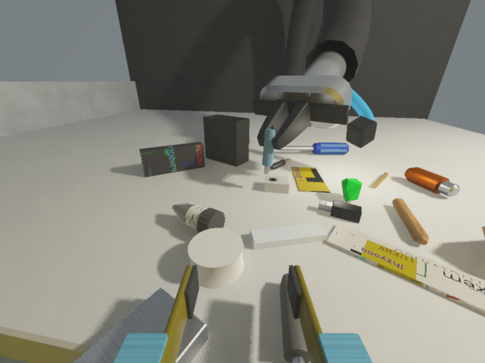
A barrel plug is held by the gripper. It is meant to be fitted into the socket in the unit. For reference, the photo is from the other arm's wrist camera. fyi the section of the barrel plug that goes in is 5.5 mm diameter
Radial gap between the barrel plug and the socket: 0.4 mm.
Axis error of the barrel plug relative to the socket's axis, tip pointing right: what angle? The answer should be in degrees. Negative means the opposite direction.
-2
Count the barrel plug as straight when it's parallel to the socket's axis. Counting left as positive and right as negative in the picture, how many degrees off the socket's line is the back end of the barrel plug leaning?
-2°
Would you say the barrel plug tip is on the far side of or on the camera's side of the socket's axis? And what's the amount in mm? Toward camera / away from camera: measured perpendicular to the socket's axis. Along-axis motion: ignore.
Can't tell exactly from this view: somewhere between 14.0 mm to the camera's side and 2.0 mm to the camera's side. I'd look again from closer, or from another side.
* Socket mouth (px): [272, 179]
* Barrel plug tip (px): [266, 173]
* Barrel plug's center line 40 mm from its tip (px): [269, 138]
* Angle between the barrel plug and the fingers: 60°
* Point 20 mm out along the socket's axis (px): [274, 163]
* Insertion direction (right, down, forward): [-0.01, 0.91, 0.41]
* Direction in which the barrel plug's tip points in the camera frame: [-0.06, 0.92, 0.38]
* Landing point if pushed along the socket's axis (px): [265, 181]
